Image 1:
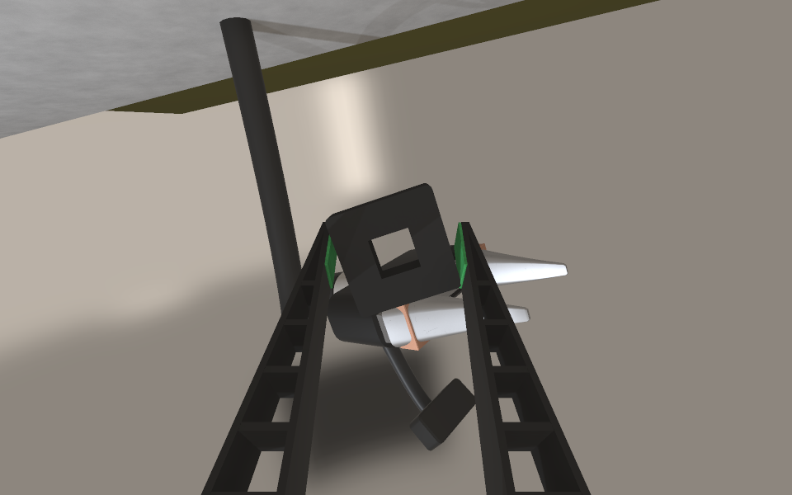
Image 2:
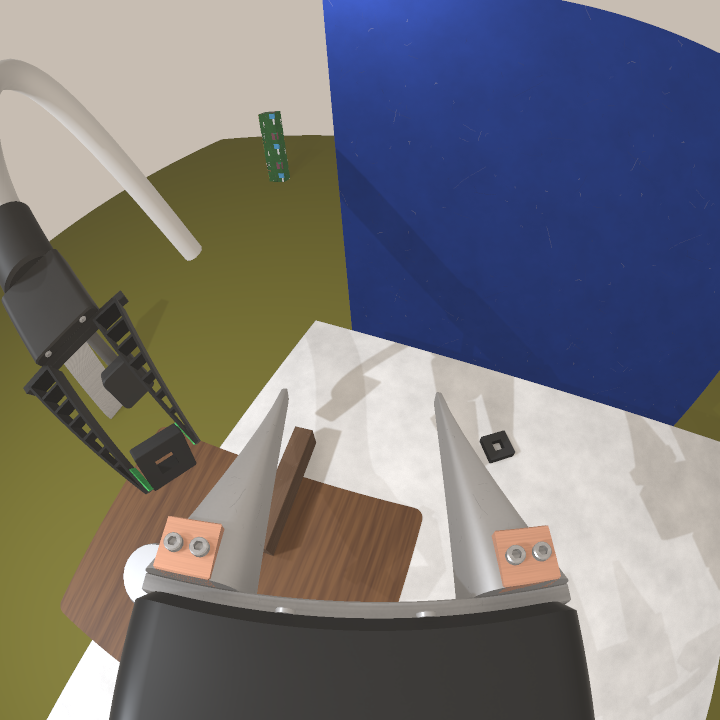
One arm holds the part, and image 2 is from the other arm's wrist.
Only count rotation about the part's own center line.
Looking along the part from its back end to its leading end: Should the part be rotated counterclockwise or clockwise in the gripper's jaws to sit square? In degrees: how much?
18 degrees clockwise

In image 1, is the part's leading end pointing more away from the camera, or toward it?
Away

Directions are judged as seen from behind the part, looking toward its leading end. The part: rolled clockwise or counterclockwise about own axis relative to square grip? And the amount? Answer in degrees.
18 degrees counterclockwise

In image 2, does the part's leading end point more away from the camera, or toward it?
Toward

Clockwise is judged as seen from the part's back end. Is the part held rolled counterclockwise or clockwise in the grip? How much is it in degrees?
18 degrees counterclockwise
